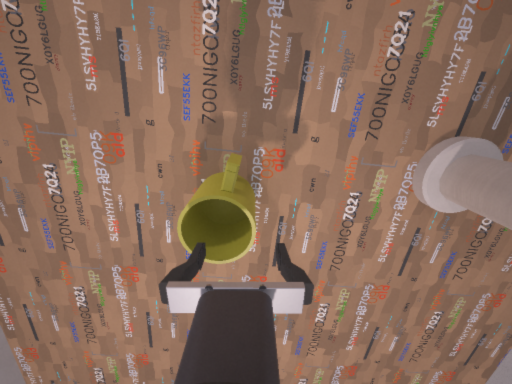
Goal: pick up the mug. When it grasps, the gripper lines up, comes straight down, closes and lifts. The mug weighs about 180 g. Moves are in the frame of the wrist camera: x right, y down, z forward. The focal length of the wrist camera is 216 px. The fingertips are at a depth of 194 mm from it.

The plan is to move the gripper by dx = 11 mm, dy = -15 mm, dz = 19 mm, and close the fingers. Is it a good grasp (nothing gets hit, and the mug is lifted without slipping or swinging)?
Yes

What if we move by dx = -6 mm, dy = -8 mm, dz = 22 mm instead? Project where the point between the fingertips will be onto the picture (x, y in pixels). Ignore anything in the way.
(236, 235)

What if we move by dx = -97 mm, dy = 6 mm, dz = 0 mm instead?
(133, 255)
